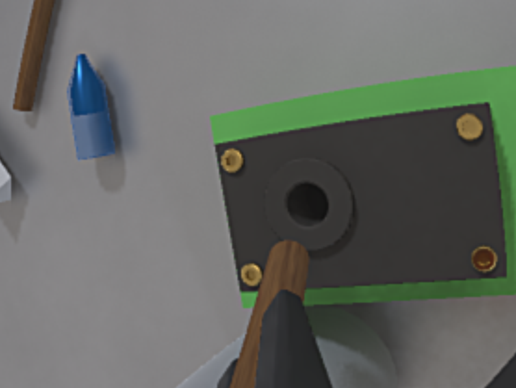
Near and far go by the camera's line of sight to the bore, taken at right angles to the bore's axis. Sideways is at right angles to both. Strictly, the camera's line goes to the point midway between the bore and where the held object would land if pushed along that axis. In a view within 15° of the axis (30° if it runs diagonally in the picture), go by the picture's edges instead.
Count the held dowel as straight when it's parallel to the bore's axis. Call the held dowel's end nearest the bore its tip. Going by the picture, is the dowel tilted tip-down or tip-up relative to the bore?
tip-up
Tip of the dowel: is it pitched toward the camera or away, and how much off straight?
Away, 10°
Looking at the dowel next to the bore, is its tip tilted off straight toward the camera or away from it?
Its tip is tilted off away from the camera.
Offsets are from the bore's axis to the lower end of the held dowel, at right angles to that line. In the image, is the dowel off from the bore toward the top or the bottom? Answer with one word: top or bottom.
bottom
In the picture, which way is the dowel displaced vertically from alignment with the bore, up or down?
Down
